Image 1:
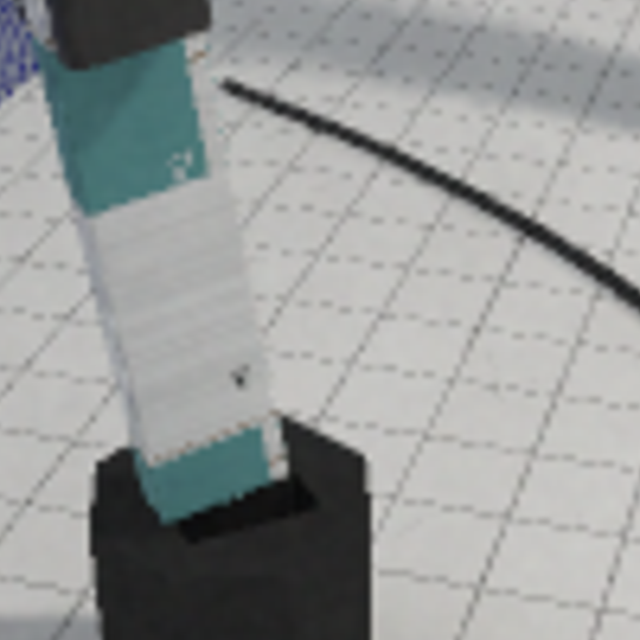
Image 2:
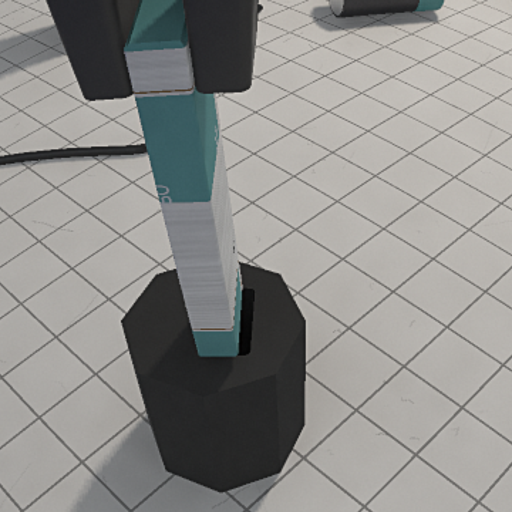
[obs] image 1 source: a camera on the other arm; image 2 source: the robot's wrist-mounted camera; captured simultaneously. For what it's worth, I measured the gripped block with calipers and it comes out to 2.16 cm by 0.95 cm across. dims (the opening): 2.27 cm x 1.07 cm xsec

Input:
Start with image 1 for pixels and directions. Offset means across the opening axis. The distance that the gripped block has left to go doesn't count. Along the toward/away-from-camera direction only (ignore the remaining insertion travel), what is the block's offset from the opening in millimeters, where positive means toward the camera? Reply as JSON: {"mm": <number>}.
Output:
{"mm": -1}
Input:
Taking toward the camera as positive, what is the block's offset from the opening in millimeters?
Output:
-1 mm
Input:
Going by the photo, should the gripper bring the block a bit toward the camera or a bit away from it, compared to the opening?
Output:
A bit toward the camera, 1 mm.
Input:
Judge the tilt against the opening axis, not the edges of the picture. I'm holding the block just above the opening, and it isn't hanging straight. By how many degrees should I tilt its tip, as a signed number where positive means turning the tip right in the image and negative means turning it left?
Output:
-8°
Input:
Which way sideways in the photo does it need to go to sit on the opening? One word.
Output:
right
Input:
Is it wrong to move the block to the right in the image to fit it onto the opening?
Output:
No
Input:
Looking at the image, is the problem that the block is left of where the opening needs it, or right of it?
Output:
It's left of it.
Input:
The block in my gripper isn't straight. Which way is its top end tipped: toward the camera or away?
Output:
Toward the camera.
